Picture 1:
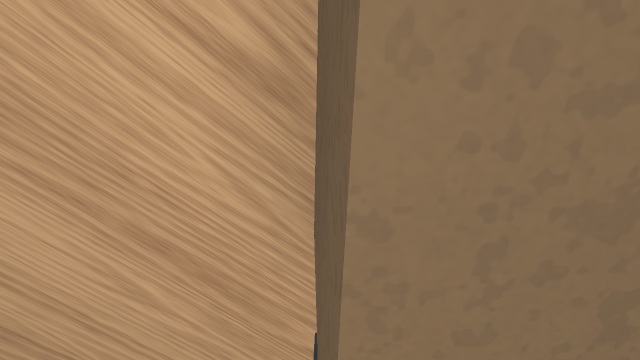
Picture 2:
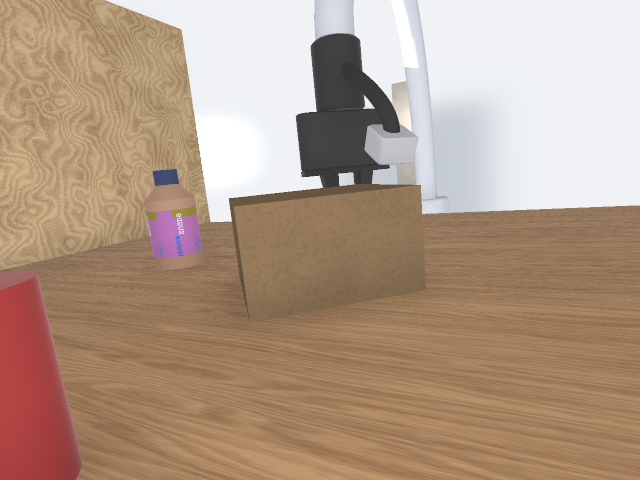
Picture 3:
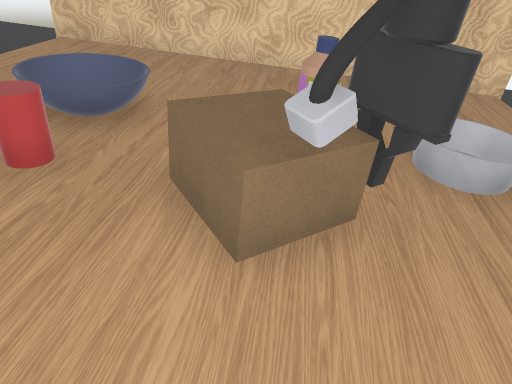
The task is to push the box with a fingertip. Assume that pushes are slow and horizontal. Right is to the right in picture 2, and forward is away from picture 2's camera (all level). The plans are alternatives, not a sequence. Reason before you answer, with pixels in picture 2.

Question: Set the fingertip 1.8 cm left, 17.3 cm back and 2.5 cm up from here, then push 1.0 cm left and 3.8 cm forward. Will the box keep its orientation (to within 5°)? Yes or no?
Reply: Center of mass: (315, 238)
Path: (341, 231) to (325, 225)
Looking along the push, its line passes 0.1 cm left of the center of mass.
That leaves almost no lever to turn it.
Answer: Yes

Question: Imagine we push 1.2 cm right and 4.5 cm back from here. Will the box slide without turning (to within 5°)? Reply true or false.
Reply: Center of mass: (315, 238)
Path: (350, 227) to (366, 232)
Looking along the push, its line passes 6.0 cm left of the center of mass.
Pushing on the left turns it clockwise.
Answer: false
